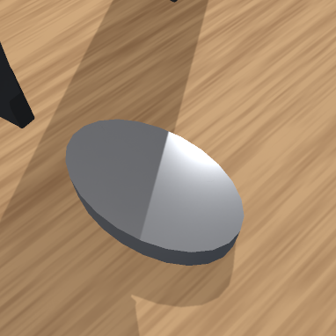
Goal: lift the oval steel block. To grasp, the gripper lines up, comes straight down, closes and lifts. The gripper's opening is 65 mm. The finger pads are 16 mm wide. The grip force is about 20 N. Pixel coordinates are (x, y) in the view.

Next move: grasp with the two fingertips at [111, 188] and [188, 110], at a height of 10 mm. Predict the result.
A finger hits the oval steel block on the way in.
